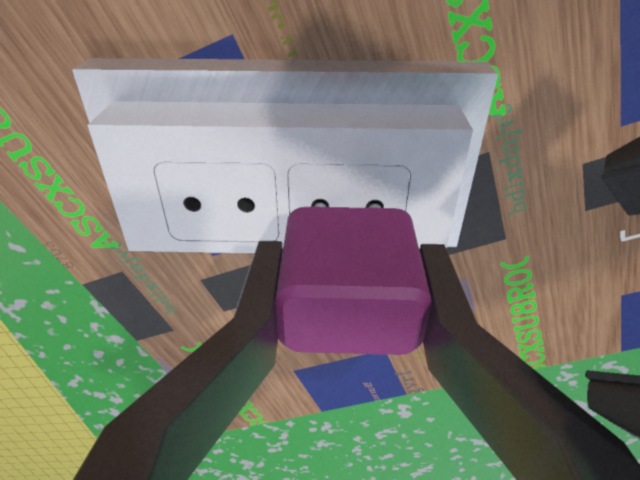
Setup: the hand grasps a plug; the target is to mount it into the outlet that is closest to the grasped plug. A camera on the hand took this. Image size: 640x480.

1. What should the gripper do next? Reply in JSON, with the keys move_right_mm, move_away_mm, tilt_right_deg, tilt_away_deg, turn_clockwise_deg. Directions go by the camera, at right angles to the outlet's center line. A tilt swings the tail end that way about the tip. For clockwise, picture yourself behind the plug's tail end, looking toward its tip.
{"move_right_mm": 0.0, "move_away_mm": -0.4, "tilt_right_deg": 0, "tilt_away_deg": 0, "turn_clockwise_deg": 0}
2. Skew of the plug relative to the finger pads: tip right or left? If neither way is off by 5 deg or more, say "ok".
ok
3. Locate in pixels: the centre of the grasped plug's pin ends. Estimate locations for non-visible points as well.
[347, 208]
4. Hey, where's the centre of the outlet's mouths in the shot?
[347, 206]
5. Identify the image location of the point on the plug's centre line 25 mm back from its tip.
[349, 253]
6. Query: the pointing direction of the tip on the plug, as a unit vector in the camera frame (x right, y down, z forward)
[0.03, -0.62, 0.79]
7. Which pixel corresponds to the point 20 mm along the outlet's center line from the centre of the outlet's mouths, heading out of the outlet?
[348, 241]
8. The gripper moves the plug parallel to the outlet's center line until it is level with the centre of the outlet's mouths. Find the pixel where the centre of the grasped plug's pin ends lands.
[347, 207]
